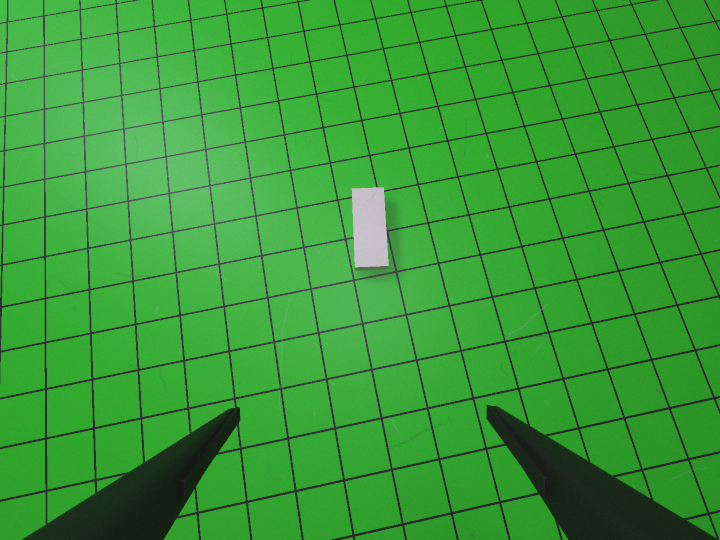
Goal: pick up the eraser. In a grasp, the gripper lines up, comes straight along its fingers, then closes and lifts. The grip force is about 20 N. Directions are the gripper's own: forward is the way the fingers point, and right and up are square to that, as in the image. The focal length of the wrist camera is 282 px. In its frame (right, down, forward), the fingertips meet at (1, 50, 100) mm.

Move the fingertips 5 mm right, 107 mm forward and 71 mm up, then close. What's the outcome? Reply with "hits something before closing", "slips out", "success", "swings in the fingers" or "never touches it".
success

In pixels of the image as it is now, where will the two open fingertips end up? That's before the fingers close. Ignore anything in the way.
(307, 229) and (429, 228)

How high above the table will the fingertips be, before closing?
7 mm

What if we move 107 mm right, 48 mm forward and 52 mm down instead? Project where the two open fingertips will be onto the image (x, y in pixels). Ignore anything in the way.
(480, 451) and (643, 449)

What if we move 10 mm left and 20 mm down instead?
(214, 466) and (455, 464)

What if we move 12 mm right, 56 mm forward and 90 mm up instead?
(300, 187) and (465, 185)

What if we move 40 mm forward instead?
(274, 365) and (450, 364)

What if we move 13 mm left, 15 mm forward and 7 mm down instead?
(225, 408) and (438, 406)

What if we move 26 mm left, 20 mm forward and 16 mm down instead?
(202, 421) and (404, 419)

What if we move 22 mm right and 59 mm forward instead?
(324, 351) and (479, 349)

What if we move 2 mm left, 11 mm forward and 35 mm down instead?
(250, 480) and (466, 478)
